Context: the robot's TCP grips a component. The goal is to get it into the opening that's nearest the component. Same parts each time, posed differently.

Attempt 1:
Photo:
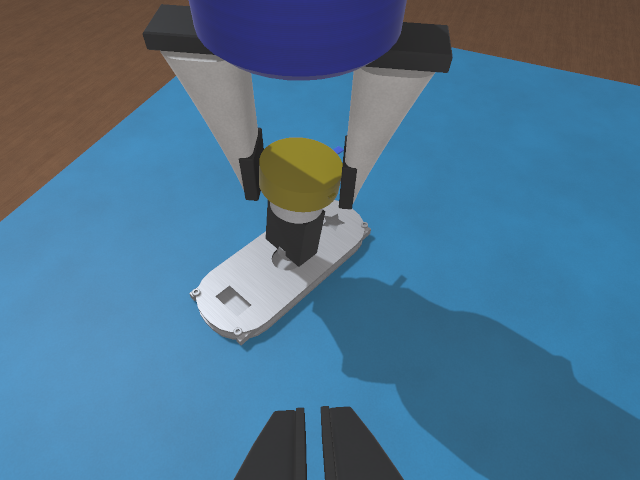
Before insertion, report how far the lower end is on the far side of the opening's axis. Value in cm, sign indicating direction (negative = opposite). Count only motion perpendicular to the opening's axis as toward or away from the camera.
0.02
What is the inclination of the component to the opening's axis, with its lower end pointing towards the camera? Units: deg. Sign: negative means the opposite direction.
-0.9
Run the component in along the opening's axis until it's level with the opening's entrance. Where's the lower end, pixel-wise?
(290, 257)
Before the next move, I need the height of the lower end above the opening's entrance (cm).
0.42 cm

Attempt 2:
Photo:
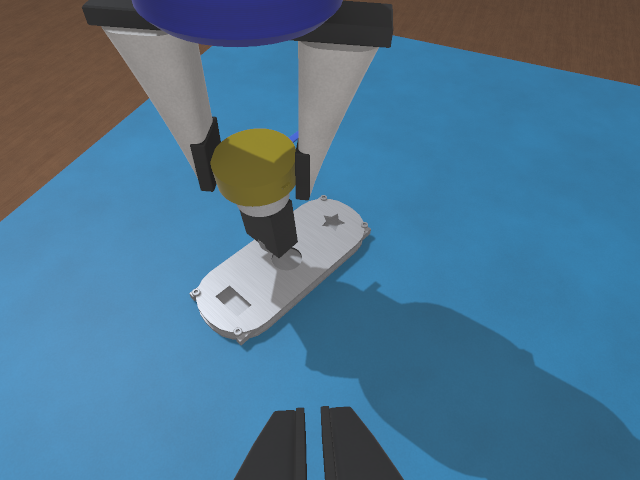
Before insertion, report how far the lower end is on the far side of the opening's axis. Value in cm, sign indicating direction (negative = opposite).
0.31
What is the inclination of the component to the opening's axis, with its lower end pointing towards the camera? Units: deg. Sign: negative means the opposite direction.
-3.2
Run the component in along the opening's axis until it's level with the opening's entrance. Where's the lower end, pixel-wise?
(274, 254)
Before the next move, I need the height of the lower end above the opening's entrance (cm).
0.84 cm

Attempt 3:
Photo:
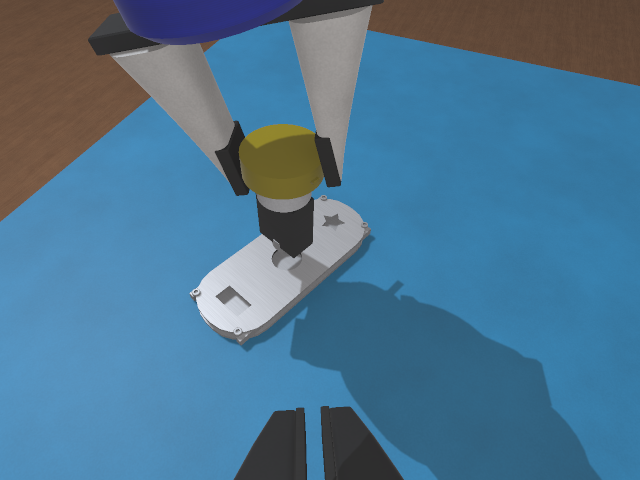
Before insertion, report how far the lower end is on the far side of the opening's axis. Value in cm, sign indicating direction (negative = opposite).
0.00
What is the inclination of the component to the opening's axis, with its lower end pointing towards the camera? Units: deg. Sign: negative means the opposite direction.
-0.2
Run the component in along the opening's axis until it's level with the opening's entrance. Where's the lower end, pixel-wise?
(286, 258)
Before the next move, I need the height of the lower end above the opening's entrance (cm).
1.08 cm

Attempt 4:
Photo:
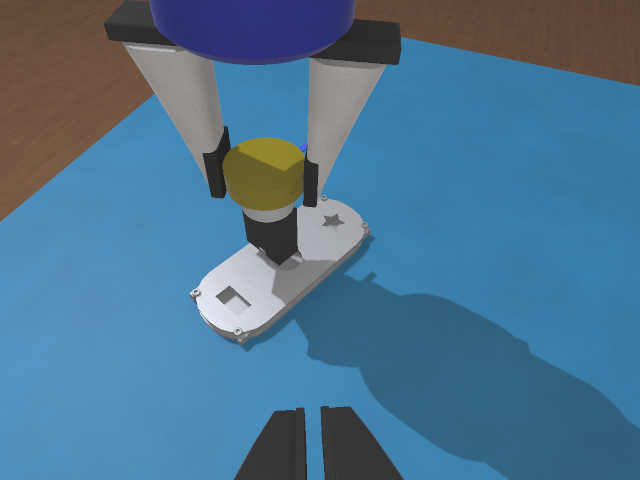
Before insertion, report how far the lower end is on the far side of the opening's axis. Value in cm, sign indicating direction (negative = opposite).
0.27
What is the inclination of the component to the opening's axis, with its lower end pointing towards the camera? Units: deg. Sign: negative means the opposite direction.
0.0
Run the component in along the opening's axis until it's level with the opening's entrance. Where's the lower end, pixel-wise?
(273, 254)
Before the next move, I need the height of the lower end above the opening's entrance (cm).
0.21 cm

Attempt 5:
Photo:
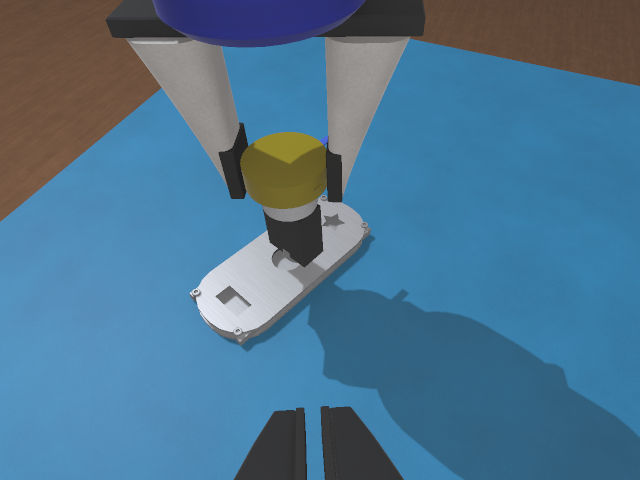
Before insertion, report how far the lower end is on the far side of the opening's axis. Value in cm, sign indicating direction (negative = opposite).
-0.59
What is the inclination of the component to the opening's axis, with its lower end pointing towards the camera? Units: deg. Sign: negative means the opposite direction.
0.8
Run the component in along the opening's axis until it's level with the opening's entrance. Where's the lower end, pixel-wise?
(297, 266)
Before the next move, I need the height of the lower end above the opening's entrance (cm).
1.07 cm

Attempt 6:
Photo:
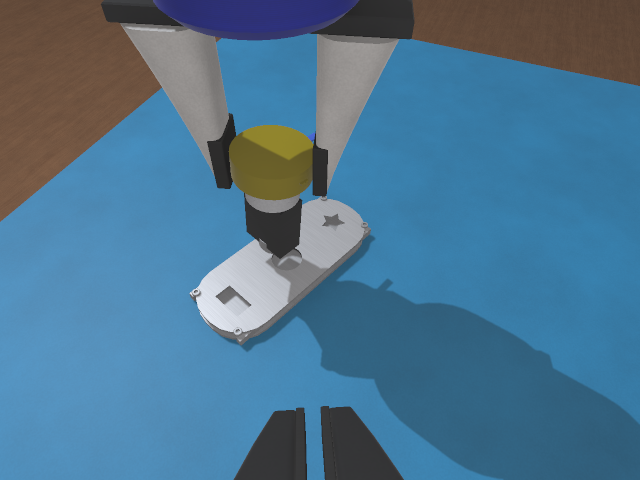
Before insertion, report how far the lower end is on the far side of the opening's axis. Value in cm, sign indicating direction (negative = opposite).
0.10
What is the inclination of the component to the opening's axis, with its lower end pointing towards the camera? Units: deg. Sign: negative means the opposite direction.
-0.4
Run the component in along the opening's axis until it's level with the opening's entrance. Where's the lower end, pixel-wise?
(273, 257)
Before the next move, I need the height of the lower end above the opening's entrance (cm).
1.01 cm

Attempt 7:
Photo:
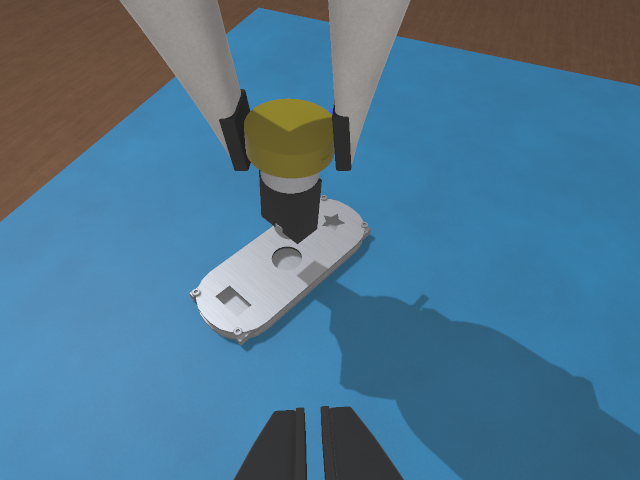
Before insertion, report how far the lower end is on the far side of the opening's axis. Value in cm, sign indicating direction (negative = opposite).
-0.25
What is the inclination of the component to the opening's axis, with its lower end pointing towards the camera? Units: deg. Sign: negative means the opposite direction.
-0.8
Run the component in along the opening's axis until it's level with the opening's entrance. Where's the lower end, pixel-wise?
(289, 261)
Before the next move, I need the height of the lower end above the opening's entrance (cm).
2.47 cm

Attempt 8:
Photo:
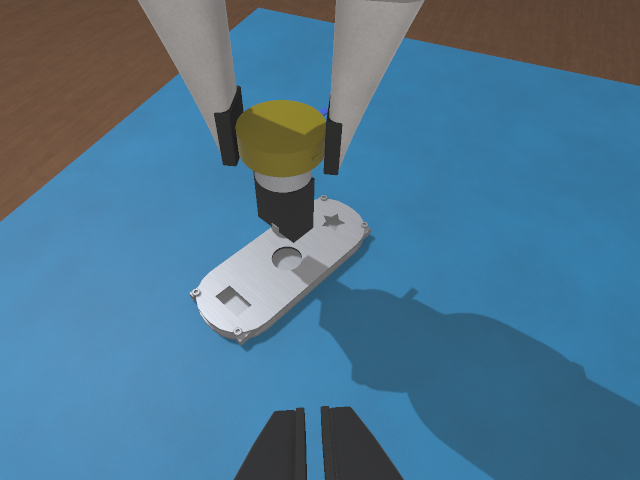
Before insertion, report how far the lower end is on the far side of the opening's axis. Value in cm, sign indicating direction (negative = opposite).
0.00
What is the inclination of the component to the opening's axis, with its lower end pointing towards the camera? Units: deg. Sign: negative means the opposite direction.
0.0
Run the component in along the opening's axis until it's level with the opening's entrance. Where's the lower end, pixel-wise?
(286, 258)
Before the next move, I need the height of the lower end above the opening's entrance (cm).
2.23 cm
